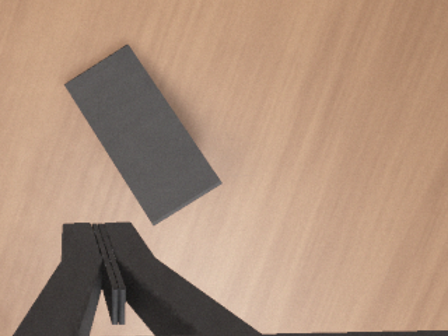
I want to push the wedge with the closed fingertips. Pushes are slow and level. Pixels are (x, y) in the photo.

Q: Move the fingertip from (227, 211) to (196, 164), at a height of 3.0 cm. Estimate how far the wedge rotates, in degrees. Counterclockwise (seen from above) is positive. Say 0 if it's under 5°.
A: 11
